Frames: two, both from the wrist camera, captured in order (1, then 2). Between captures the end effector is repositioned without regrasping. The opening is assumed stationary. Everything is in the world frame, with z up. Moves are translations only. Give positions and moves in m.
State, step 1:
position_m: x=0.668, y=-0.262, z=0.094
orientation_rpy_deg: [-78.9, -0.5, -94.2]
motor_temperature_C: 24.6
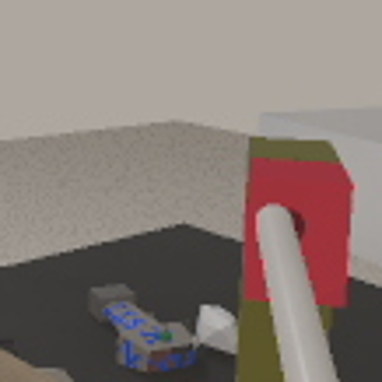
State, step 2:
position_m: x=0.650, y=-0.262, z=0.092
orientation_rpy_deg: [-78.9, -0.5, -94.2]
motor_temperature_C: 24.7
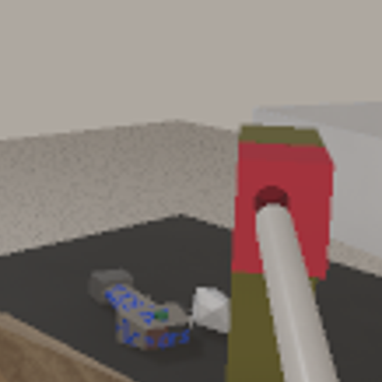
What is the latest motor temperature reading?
24.7 C
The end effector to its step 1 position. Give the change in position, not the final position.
x=0.018, y=0.000, z=0.002
